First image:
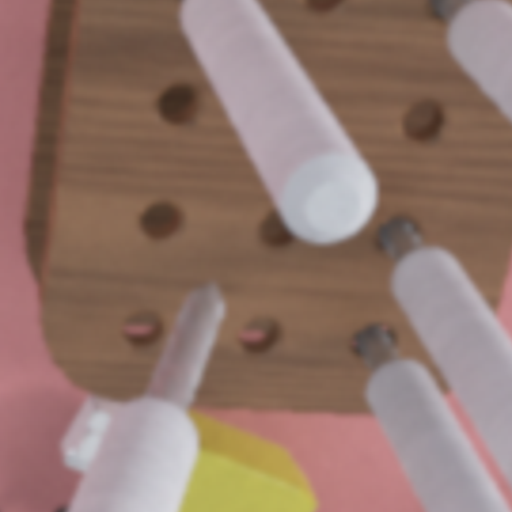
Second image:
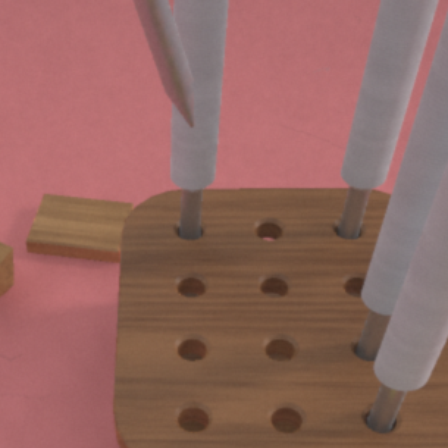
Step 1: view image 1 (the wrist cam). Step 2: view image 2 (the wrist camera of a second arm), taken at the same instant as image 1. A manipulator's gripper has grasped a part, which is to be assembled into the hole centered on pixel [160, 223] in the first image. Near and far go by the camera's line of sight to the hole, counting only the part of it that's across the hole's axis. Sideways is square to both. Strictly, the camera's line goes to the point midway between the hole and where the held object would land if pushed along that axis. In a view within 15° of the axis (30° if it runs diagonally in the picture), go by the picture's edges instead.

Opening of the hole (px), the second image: [192, 347]

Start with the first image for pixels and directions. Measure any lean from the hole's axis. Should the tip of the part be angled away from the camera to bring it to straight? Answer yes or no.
no

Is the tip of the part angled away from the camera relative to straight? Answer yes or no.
yes
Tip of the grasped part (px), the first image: [213, 283]
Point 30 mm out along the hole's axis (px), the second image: [199, 224]
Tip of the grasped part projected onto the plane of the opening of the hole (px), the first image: [160, 155]

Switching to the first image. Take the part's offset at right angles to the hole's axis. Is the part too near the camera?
Yes

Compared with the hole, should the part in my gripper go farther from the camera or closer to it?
It should go farther from the camera.
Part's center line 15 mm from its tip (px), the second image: [162, 36]
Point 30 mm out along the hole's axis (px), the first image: [197, 318]
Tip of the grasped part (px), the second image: [192, 126]
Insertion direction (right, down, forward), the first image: [-0.09, -0.49, 0.87]
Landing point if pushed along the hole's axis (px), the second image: [184, 310]

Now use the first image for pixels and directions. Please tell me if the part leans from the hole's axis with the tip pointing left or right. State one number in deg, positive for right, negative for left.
17

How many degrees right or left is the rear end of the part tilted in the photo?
17° left.
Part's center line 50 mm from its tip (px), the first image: [133, 484]

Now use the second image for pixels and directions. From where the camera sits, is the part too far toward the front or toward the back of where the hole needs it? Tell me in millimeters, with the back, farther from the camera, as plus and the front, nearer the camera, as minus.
+10.4 mm

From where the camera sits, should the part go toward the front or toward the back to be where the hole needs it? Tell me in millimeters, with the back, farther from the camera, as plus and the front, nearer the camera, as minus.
-10.4 mm

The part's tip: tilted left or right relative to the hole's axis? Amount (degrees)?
Right, 20 degrees

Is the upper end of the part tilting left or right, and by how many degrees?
Left, 20 degrees
